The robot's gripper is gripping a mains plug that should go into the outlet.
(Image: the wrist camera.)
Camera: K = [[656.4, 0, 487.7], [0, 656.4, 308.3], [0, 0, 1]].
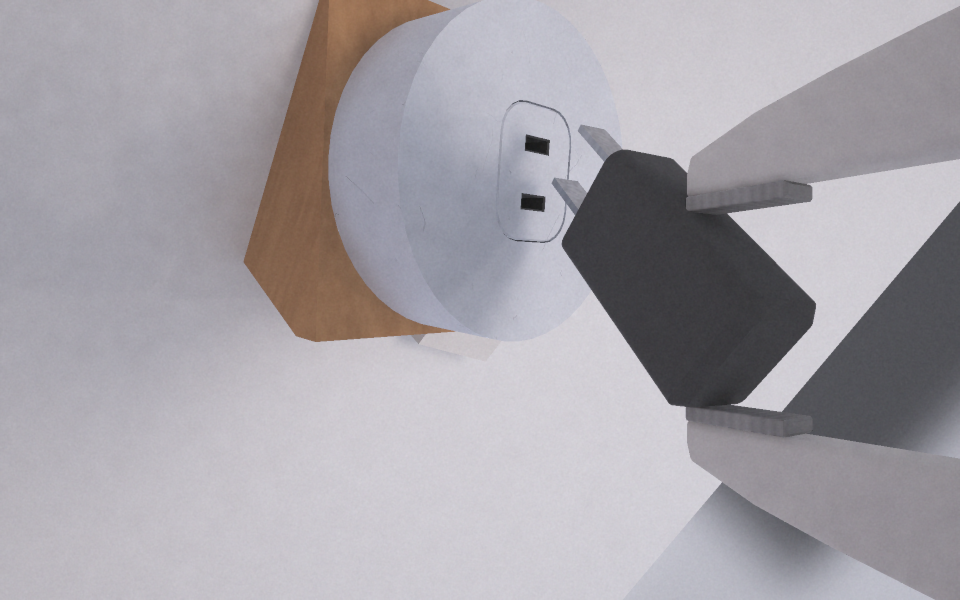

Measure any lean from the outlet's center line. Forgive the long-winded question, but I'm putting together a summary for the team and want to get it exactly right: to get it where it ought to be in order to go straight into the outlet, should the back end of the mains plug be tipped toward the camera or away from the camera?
Away
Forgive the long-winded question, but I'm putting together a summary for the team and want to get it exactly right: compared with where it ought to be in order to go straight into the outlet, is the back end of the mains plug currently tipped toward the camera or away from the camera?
Toward
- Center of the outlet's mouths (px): x=535, y=174
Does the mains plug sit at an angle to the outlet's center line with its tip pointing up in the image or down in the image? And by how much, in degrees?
Up, 33°
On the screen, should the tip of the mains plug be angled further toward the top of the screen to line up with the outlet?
No
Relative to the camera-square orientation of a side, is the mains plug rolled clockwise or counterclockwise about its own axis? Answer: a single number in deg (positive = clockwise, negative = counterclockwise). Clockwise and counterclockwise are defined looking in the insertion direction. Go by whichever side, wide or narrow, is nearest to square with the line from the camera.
-30
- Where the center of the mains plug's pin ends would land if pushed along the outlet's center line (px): x=535, y=157
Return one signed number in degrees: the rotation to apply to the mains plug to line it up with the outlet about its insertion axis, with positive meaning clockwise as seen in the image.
4
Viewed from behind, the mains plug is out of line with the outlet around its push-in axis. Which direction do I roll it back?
Clockwise
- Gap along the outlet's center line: 11.4 mm
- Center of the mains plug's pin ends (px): x=576, y=155
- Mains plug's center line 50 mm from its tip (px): x=712, y=320
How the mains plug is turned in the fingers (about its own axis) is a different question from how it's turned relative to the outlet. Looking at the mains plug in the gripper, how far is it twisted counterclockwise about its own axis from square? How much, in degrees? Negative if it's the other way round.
-2
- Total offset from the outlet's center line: 3.5 mm
